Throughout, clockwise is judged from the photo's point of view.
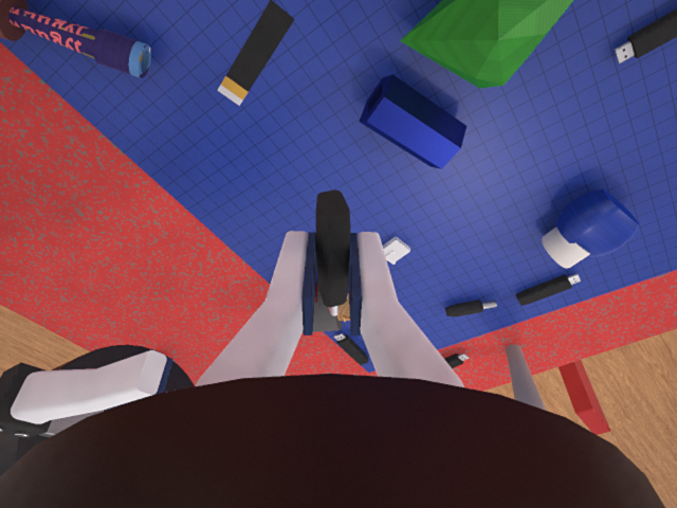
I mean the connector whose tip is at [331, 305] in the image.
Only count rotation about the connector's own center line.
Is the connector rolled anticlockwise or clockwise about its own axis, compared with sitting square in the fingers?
Anticlockwise

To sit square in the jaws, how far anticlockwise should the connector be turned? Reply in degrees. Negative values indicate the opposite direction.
-17
